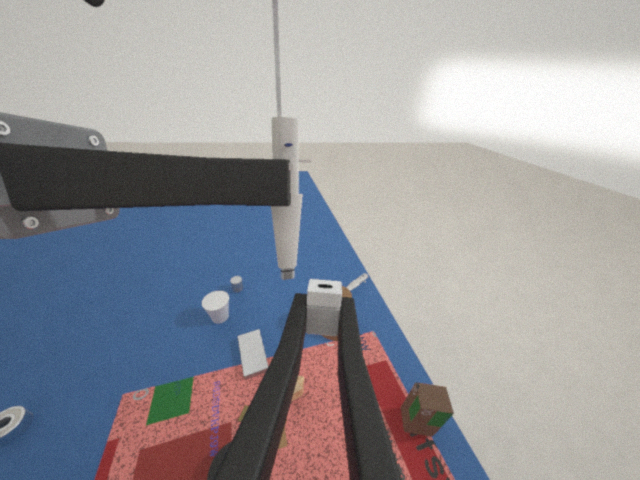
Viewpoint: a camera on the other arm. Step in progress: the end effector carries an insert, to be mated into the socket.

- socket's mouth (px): (325, 286)
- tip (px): (287, 277)
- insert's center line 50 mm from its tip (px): (285, 168)
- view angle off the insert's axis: 65 degrees
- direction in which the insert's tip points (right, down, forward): [-0.02, 0.96, 0.27]
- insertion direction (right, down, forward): [-0.06, 0.95, 0.29]
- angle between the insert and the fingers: 90 degrees
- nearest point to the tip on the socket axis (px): (325, 280)
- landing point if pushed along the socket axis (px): (287, 283)
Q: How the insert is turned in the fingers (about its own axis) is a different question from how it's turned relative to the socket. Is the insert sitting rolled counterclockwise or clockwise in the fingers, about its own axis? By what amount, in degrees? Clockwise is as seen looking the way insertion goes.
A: Can't tell exactly from this view: probably between 6 degrees clockwise and 28 degrees counterclockwise. I'd look again from closer, or from another side.
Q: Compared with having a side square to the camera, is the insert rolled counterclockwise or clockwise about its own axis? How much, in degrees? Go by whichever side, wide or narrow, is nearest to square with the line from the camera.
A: Can't tell exactly from this view: probably between 4 degrees counterclockwise and 38 degrees counterclockwise. A closer look or another angle would help.
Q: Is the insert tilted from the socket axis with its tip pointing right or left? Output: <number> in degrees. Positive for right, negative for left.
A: 2
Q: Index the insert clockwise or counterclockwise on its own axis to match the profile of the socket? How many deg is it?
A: Can't tell exactly from this view: somewhere between 35 degrees clockwise and 1 degree clockwise. I'd look again from closer, or from another side.
